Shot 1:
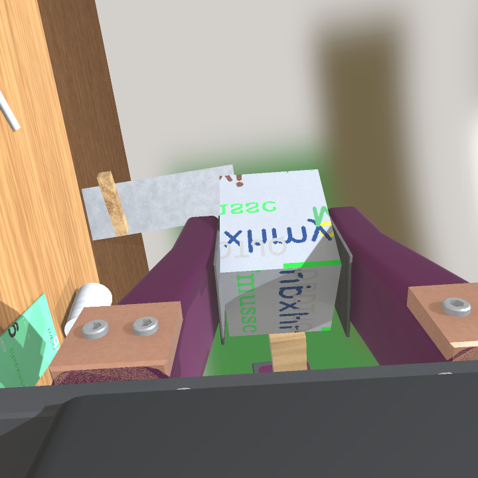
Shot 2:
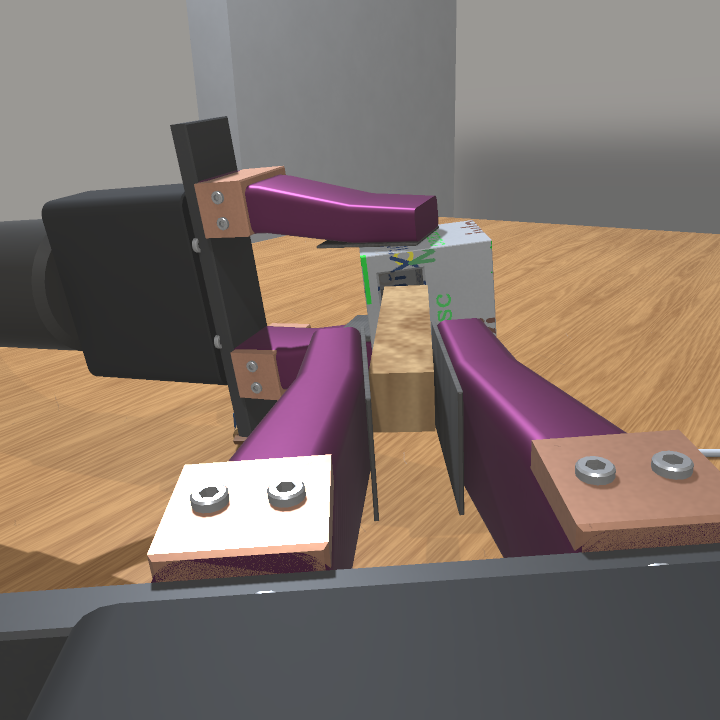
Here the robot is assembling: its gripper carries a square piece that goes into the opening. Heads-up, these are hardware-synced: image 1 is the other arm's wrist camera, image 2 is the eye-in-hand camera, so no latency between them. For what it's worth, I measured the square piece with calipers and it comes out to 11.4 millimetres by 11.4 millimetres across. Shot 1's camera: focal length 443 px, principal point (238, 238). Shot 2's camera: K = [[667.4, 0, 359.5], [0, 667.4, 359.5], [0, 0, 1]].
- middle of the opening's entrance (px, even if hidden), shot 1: (285, 302)
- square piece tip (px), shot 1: (285, 325)
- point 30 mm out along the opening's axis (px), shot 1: (284, 351)
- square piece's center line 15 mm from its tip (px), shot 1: (287, 351)
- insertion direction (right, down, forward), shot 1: [-0.06, -0.68, -0.73]
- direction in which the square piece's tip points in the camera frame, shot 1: [-0.12, -0.74, -0.66]
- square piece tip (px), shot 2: (406, 306)
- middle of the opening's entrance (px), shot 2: (402, 292)
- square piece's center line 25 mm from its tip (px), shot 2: (405, 335)
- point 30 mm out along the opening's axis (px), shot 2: (412, 328)
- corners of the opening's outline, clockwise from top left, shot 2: (378, 274), (422, 269), (426, 310), (383, 316)
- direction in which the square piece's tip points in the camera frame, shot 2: [0.08, -0.34, 0.94]
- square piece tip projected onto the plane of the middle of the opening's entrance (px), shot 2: (402, 292)
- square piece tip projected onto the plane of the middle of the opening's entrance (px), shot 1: (286, 302)
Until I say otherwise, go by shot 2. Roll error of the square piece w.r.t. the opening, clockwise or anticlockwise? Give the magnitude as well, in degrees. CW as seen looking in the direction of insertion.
clockwise, 3.6°
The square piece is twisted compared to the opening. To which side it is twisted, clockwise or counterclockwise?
Clockwise
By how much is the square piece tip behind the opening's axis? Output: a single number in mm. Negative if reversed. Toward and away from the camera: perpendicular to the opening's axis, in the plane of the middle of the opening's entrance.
-0.1
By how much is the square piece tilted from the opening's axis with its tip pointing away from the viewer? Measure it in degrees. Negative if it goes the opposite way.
3.9
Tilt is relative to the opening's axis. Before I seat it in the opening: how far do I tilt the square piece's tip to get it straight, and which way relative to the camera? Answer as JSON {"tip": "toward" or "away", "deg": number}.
{"tip": "toward", "deg": 3.9}
